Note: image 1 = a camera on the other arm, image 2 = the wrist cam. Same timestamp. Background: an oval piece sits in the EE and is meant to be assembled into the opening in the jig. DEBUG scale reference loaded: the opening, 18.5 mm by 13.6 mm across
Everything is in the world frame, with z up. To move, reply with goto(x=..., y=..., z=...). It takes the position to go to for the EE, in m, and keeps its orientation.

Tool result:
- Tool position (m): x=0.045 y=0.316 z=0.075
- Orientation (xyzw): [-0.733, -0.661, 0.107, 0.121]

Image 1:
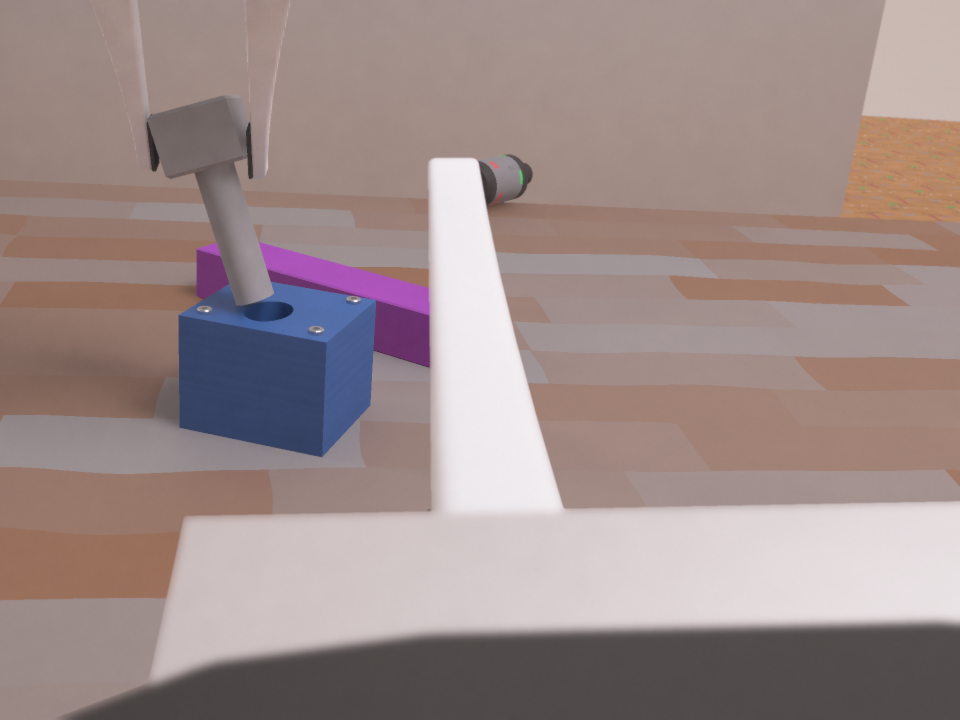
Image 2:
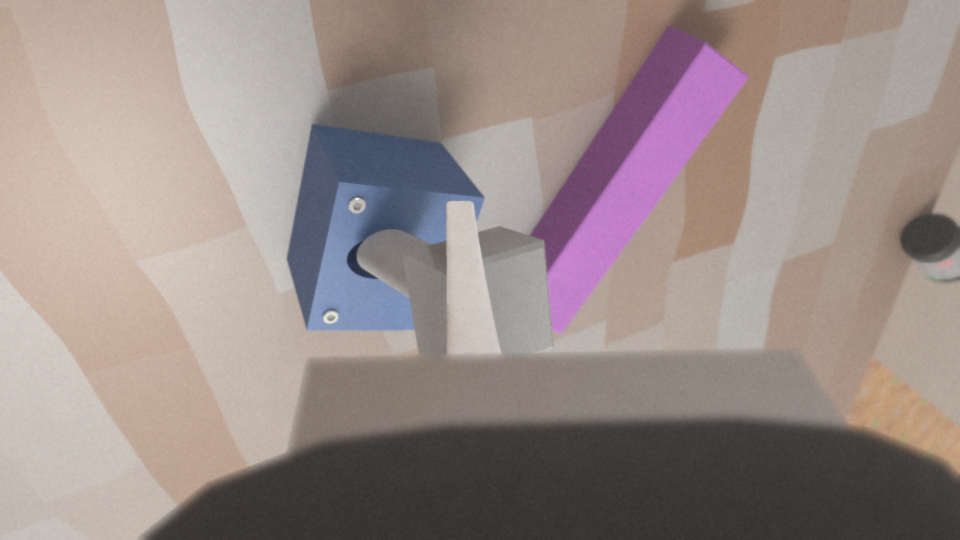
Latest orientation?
[-0.733, -0.661, 0.107, 0.121]
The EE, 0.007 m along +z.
goto(x=0.045, y=0.316, z=0.082)
